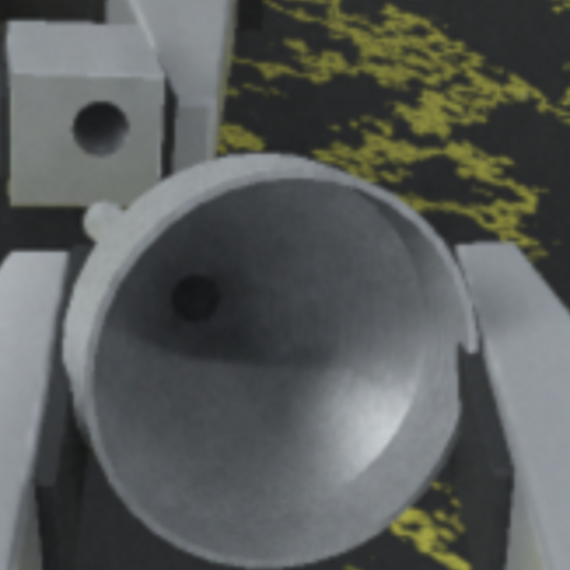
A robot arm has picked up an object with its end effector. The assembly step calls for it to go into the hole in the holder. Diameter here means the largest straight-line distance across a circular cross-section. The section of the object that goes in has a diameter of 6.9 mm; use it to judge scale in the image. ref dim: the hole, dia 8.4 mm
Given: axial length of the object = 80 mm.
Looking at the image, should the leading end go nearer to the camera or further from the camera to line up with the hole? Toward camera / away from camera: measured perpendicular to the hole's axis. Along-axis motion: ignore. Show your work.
Leading end at (104, 222), hole at (100, 129)
Gap along the axis ≈ 25.5 mm
Pushed straight in, it lands at (92, 168)
Its miss has a component of 36.2 px further from the camera
Scale that way ≈ 6.6 px/mm
Offset = 36.2 / 6.6 = 5.5 mm
Final answer: Nearer

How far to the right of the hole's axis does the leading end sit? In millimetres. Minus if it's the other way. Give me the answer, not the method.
-2.5

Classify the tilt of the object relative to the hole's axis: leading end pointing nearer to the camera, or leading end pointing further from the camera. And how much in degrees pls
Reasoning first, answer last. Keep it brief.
Leading end at (104, 222)
50 mm back along its center line: (199, 300)
If it were straight, that would be at (137, 371)
The difference has a component of 50.6 px nearer to the camera
At about 8.8 px/mm, that's 50.6 / 8.8 = 5.8 mm
Its rear end leans asin(5.8 / 50) = 7° that way, so its leading end points further from the camera
Final answer: Further, 7°

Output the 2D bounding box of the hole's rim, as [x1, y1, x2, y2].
[72, 101, 129, 156]

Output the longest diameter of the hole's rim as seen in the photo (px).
57 px

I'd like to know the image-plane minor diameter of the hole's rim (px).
55 px

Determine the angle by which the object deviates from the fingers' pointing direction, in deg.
23°

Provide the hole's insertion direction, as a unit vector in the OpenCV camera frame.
[-0.14, -0.39, 0.91]

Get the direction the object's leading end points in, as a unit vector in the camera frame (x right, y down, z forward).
[-0.27, -0.25, 0.93]

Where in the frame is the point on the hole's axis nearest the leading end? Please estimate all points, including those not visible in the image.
(113, 179)

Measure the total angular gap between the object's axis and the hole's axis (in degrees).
11°
